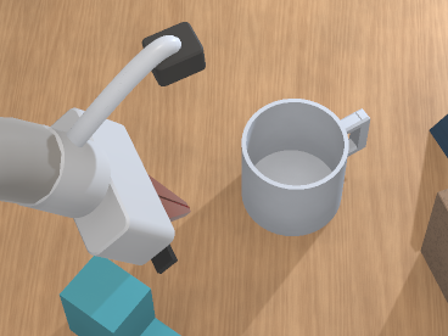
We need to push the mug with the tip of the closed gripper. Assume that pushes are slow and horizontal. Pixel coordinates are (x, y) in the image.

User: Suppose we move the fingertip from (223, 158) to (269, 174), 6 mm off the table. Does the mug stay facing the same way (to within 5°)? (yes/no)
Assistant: yes
